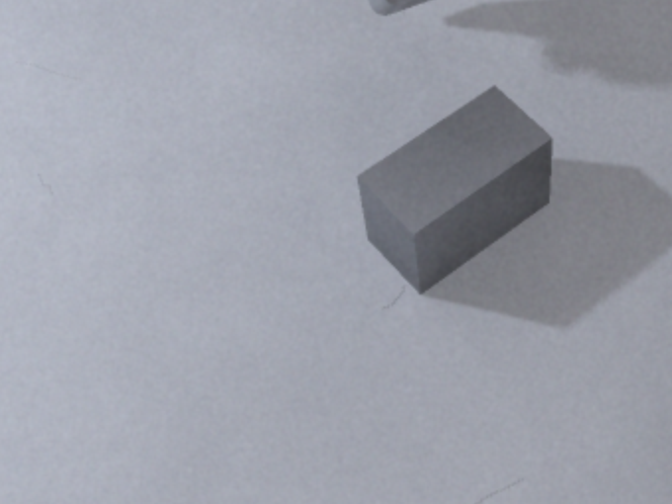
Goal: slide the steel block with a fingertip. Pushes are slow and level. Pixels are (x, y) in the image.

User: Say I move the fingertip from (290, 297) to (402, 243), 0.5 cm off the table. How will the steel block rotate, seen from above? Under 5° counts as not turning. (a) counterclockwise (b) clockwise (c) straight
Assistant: c

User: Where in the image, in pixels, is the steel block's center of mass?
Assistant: (457, 190)

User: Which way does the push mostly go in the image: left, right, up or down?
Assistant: right
